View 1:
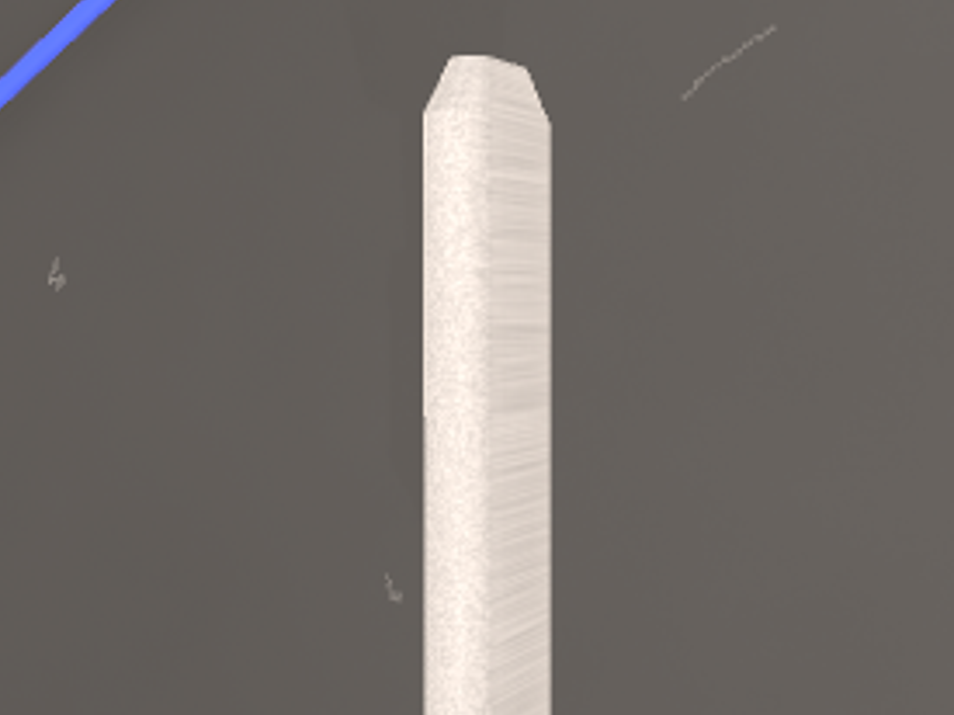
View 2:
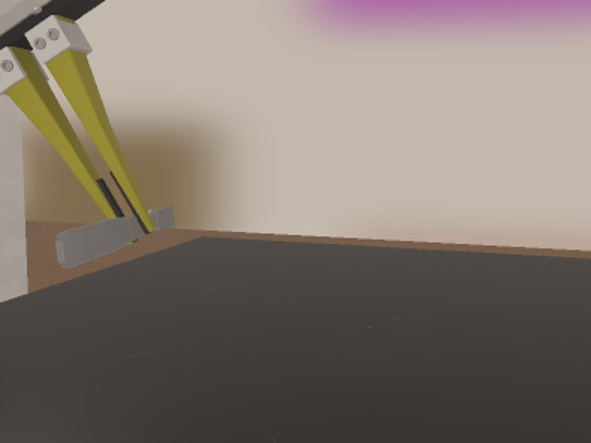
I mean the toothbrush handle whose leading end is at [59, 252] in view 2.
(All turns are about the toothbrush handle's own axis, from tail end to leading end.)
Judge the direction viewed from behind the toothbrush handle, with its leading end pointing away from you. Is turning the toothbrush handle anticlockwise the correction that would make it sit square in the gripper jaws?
No
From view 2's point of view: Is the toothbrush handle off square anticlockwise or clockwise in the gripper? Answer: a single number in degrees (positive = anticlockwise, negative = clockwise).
-24
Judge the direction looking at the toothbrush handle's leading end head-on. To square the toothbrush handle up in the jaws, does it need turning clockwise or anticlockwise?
Anticlockwise
